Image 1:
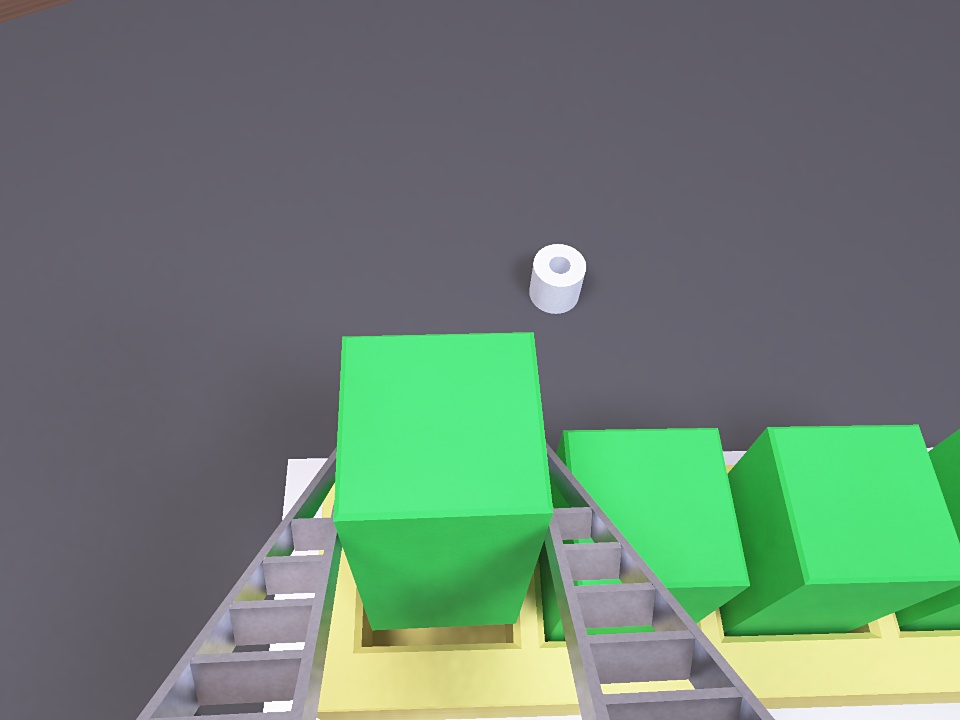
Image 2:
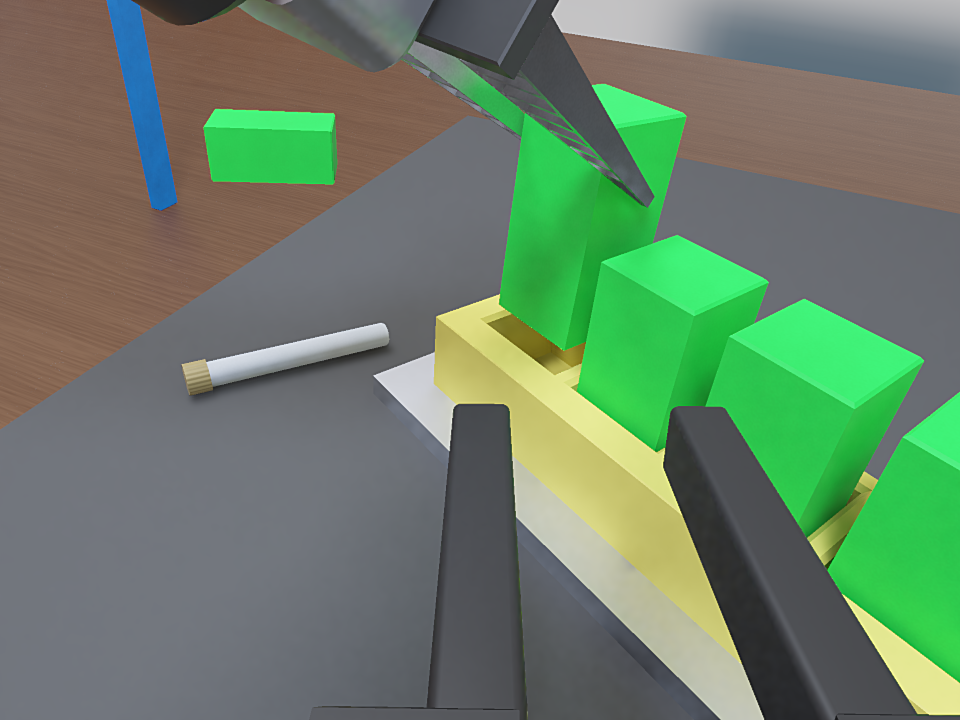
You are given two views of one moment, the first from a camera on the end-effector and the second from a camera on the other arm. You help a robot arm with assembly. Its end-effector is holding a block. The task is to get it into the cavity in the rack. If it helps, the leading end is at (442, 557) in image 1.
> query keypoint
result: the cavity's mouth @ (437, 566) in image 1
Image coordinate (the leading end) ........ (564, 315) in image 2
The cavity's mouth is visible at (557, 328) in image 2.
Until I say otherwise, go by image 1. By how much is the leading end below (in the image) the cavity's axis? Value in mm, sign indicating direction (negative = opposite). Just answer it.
-1
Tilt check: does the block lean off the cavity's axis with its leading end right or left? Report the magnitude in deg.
0.4° left
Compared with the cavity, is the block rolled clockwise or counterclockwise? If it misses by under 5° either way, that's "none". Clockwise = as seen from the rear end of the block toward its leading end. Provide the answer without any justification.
none
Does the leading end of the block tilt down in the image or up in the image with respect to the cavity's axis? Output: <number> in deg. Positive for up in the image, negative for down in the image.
-2.1
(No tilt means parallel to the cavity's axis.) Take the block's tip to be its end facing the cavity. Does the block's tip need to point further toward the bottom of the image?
No
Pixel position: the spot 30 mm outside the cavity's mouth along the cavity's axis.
(435, 536)
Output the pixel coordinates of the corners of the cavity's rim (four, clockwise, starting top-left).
(367, 498), (506, 495), (514, 641), (360, 645)
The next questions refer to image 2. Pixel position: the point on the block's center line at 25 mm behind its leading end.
(575, 262)
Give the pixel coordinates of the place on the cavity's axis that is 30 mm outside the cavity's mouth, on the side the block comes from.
(568, 265)
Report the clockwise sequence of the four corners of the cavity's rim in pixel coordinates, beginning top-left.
(486, 319), (560, 292), (630, 337), (555, 371)
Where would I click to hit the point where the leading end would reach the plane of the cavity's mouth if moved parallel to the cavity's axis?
(561, 329)
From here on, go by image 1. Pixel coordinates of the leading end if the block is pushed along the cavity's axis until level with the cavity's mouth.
(442, 563)
